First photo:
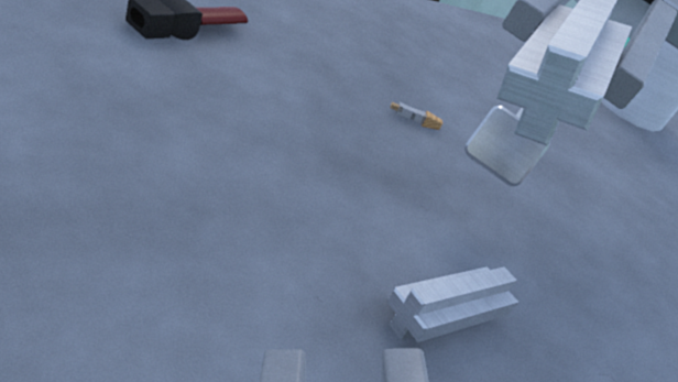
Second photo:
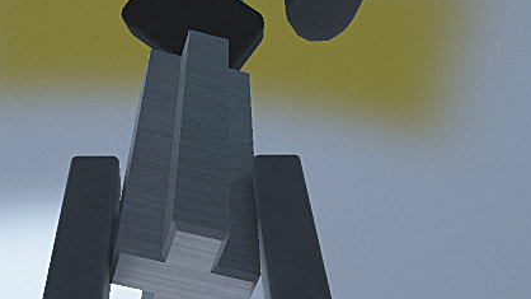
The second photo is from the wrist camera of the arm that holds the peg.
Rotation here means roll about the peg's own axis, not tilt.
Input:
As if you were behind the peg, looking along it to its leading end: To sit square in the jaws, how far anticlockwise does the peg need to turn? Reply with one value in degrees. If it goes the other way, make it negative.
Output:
15
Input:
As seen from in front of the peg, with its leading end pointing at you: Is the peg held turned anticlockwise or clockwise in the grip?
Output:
Anticlockwise
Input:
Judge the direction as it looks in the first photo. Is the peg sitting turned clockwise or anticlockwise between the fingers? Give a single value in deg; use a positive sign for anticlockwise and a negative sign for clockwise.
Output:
15
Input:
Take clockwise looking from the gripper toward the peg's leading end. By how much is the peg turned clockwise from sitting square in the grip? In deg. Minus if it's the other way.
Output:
15
